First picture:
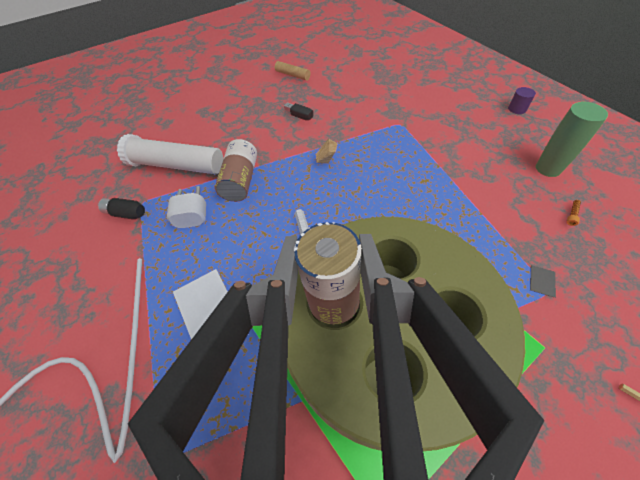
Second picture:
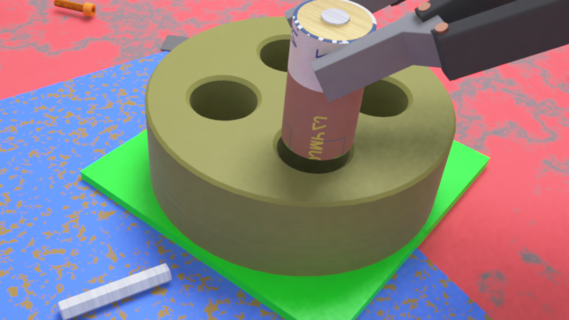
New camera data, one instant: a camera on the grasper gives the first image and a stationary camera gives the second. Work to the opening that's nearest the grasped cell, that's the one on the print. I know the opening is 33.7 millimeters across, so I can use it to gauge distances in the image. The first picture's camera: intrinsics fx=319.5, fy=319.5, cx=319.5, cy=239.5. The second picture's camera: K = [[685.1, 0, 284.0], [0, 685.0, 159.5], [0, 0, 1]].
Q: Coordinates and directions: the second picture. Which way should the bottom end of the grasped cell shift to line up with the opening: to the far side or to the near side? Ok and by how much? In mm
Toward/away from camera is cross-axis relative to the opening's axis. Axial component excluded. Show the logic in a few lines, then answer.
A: The second picture: bottom at [317, 135], opening at [313, 145]
The first picture: bottom at [333, 299], opening at [334, 302]
Let g be the gap along the axis, d the offset away from the second picture's camera, and s the offset to the right in the second picture
s ≈ 1.1 mm
In the second picture it looks 4.7 mm out along the axis: 0.77 g + 0.64 d = 4.7
In the first picture it looks -0.6 mm across the axis (right is positive): 0.92 d - 0.38 s = -0.6
Solving: g = 6.3 mm, d = -0.2 mm
Answer: 0.2 mm to the far side

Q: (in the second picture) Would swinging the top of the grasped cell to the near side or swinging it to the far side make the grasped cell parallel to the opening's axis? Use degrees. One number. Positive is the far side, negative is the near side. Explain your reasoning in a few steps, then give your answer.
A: If it were straight, the grasped cell would be seen about 51° from end-on
It's seen about 49° from end-on
Its top leans 51 - 49 = 2° to the near side, so its bottom points to the far side
Answer: 2

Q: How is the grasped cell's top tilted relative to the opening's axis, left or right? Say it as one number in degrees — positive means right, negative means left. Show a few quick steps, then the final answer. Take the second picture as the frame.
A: Bottom at [317, 135]
50 mm back along its center line: [331, 42]
If it were straight, that would be at [330, 40]
The difference has a component of 1.2 px right
At about 2.49 px/mm, that's 1.2 / 2.49 = 0.5 mm
Its top leans asin(0.5 / 50) = 1° that way, so its bottom points left
Answer: 1
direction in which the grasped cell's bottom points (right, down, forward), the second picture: [-0.08, 0.73, 0.68]
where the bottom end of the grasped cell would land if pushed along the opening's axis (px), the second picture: [315, 146]
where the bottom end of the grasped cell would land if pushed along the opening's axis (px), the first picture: [333, 303]
